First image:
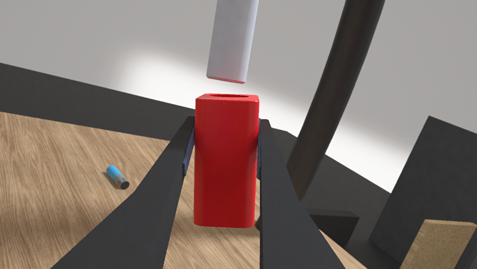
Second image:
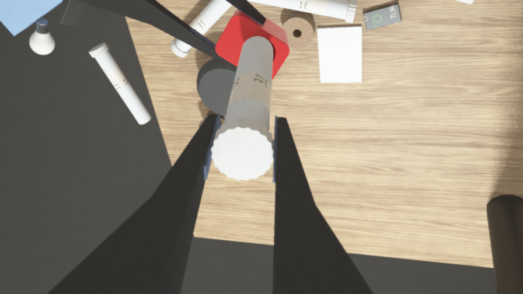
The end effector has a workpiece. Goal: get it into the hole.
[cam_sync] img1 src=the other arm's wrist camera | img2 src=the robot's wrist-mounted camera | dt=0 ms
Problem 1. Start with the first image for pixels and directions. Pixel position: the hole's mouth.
[228, 95]
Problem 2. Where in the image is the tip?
[225, 81]
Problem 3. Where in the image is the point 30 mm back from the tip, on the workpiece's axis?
[235, 15]
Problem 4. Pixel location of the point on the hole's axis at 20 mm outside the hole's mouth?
[230, 52]
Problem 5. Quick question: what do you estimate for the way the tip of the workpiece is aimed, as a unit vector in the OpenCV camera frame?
[-0.16, 0.98, 0.12]
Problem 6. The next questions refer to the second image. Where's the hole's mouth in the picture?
[259, 53]
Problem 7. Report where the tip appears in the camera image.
[257, 51]
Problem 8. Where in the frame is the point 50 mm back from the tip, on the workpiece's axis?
[252, 85]
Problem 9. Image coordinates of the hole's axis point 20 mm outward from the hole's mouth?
[258, 60]
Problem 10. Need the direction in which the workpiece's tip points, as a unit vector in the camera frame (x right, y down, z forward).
[0.04, -0.52, 0.85]
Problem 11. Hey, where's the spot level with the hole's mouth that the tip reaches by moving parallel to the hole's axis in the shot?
[257, 48]
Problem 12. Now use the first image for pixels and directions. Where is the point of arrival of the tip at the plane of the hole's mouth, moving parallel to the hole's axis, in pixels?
[225, 96]
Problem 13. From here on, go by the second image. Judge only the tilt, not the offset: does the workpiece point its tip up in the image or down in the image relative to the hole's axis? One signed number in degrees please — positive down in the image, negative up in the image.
-8
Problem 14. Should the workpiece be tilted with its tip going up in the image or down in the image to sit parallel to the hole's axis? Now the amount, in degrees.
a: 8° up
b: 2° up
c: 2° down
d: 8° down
d
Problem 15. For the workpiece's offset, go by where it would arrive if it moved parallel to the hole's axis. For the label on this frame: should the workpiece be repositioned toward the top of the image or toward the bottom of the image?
Bottom
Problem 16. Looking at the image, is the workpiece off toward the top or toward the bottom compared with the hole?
It's off toward the top of the image.
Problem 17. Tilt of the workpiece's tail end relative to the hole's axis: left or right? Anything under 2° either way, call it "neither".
neither
